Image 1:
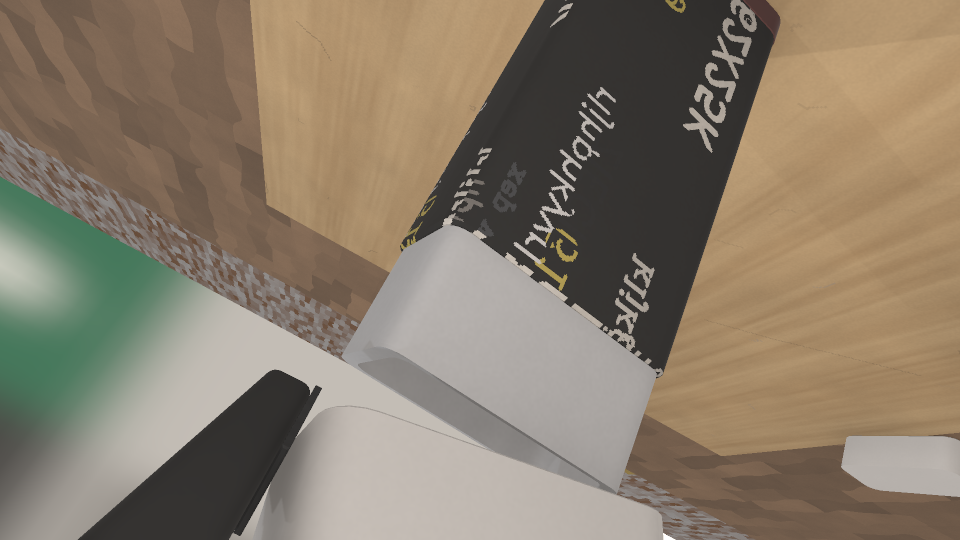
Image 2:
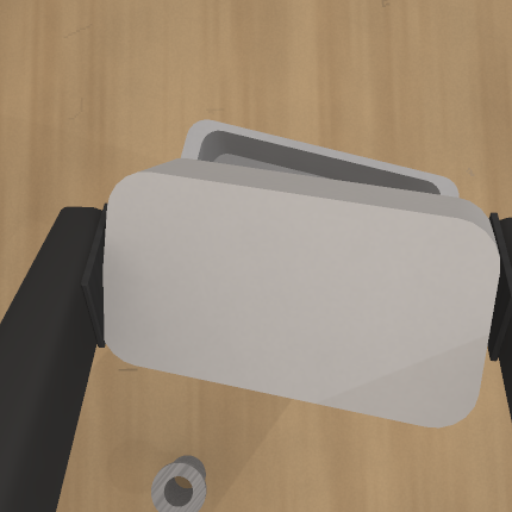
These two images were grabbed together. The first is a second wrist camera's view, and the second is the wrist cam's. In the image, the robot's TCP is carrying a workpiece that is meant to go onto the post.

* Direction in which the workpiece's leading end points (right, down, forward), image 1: [0.11, -0.77, 0.63]
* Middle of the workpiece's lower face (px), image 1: (472, 490)
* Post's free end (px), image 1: (477, 425)
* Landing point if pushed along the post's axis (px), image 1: (501, 422)
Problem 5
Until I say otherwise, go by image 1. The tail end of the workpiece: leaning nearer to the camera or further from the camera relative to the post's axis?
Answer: Nearer
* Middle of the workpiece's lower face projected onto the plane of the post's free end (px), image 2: (304, 269)
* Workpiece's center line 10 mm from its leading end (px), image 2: (293, 285)
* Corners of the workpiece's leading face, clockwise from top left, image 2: (153, 153), (499, 203), (468, 386), (139, 321)
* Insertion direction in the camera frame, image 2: [0.02, 0.14, 0.99]
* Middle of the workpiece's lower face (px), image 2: (306, 266)
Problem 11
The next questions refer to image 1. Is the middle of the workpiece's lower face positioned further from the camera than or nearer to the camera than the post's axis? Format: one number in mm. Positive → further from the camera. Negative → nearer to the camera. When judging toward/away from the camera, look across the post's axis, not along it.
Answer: -8.8
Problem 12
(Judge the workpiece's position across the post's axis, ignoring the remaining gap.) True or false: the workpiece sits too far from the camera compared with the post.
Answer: False
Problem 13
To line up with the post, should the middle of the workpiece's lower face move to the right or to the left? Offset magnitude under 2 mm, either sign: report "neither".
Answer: Left
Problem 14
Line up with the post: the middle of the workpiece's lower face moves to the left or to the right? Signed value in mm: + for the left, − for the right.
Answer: 3.2
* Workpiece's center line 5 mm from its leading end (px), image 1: (467, 526)
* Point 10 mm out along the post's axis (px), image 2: (313, 205)
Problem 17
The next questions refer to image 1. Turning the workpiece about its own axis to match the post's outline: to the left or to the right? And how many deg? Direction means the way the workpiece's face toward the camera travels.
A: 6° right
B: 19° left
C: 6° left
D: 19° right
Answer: A
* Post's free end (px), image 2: (310, 212)
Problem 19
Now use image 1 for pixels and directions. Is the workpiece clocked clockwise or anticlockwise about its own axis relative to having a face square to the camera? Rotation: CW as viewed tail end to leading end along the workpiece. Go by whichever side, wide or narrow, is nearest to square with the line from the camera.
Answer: Clockwise
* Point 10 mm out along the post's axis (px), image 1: (450, 484)
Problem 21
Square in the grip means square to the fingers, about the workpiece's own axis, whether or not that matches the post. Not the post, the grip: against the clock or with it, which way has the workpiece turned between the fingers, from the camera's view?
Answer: with
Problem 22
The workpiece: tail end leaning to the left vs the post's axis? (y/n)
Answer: No
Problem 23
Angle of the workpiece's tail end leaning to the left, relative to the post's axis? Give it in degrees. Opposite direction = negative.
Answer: -16
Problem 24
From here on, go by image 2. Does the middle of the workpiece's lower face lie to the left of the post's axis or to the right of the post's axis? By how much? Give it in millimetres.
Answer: 1.0 mm left
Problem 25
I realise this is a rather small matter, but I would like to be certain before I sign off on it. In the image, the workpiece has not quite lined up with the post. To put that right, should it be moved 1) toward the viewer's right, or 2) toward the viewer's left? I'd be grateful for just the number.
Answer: 1
